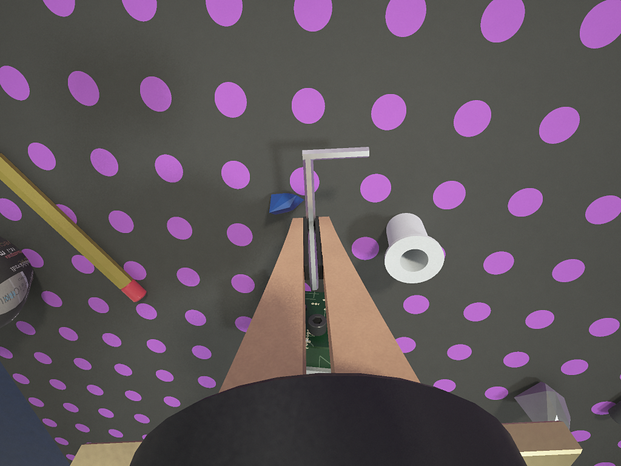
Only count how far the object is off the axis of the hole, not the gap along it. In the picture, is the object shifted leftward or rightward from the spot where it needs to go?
It's shifted leftward.
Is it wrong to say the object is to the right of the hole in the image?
Yes
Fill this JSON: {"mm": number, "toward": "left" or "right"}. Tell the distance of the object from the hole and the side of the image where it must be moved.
{"mm": 1.6, "toward": "right"}
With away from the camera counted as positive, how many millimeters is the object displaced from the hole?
13.6 mm
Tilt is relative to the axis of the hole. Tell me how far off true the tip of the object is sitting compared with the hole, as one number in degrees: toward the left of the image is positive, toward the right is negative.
-2.1°
